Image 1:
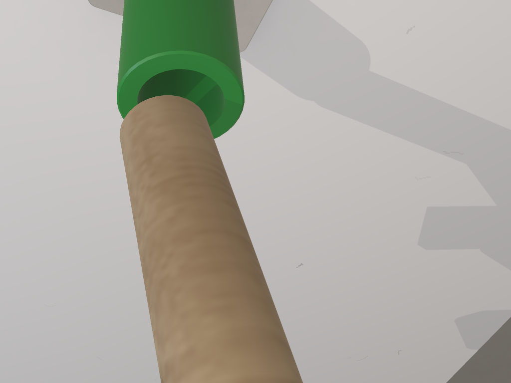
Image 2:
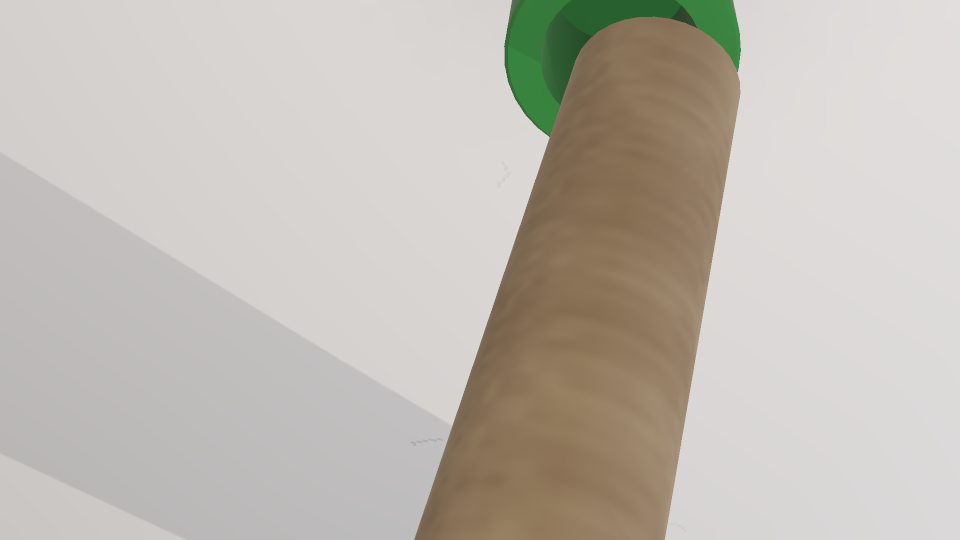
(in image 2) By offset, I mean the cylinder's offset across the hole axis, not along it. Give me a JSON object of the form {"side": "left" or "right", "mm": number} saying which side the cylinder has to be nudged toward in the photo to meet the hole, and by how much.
{"side": "left", "mm": 3.2}

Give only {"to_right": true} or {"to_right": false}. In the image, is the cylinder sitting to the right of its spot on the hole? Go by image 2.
{"to_right": true}

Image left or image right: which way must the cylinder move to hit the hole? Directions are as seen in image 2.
Image left

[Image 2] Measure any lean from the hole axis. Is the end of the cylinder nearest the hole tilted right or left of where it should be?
right

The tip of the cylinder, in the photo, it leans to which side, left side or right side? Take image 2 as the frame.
right

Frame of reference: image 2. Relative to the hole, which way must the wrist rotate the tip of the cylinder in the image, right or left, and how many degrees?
Left, 11 degrees

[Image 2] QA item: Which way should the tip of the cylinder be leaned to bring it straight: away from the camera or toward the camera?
The tip should be leaned 9° away from the camera.

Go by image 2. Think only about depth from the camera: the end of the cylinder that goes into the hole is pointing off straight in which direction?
Toward the camera

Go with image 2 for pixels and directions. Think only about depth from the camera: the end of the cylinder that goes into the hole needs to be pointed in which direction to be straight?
Away from the camera
